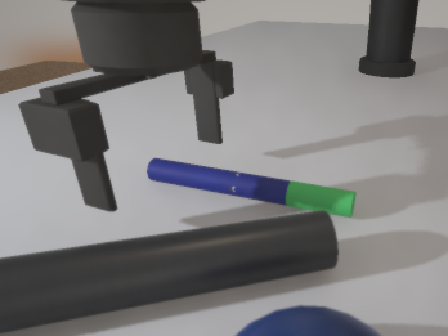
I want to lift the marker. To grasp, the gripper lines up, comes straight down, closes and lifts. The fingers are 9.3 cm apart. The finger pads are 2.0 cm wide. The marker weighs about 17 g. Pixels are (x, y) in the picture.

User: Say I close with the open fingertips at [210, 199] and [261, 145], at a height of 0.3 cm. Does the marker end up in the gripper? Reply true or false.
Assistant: true
